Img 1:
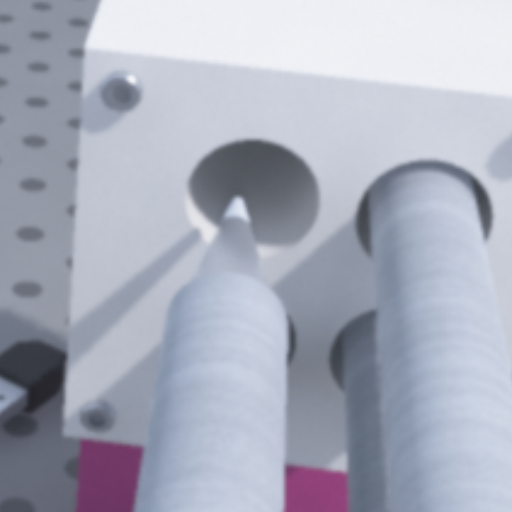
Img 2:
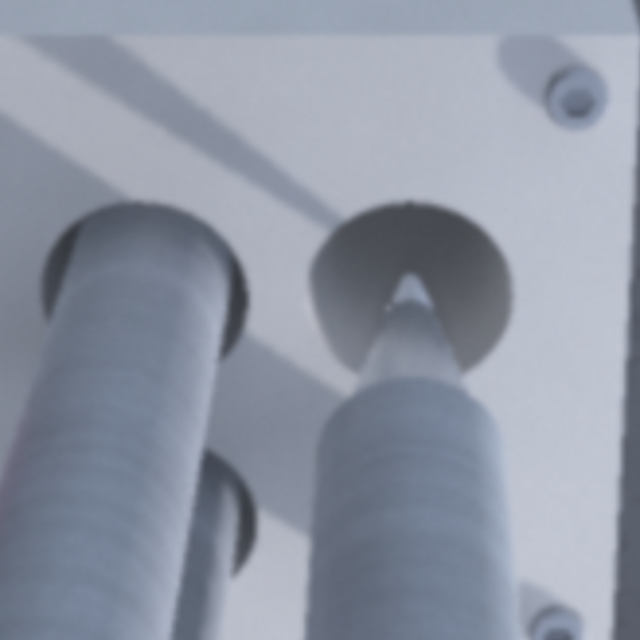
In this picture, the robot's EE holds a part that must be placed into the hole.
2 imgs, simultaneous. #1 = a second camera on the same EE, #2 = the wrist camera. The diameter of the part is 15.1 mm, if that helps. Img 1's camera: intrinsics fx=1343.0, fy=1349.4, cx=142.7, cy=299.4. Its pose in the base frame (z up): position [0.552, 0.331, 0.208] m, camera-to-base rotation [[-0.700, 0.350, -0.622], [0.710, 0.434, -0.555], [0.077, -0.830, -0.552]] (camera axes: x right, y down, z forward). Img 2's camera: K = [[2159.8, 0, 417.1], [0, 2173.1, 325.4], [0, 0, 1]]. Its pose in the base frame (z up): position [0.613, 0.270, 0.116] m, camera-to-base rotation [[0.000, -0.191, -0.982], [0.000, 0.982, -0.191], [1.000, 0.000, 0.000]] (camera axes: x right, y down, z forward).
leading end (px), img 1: (237, 202)
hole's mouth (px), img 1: (252, 200)
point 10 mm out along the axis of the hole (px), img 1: (249, 235)
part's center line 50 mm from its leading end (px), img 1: (217, 418)
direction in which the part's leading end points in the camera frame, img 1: [0.10, -0.54, 0.84]
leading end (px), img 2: (410, 282)
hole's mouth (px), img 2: (409, 296)
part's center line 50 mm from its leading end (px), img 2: (412, 597)
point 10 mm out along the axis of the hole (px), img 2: (409, 348)
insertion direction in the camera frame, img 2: [0.00, -0.46, 0.89]
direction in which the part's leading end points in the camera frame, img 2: [-0.01, -0.46, 0.89]
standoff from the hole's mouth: 1.3 mm
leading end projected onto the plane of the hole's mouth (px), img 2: (410, 275)
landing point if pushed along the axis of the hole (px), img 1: (237, 198)

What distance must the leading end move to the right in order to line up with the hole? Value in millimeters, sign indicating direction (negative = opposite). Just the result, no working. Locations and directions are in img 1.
2.1

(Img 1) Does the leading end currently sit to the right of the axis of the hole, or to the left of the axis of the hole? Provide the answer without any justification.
left

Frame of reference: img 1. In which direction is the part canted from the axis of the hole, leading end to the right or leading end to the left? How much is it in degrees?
0.0 deg

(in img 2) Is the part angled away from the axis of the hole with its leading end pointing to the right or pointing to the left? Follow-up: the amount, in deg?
left, 0.3 deg

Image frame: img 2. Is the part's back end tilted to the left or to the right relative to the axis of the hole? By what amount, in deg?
right, 0.3 deg
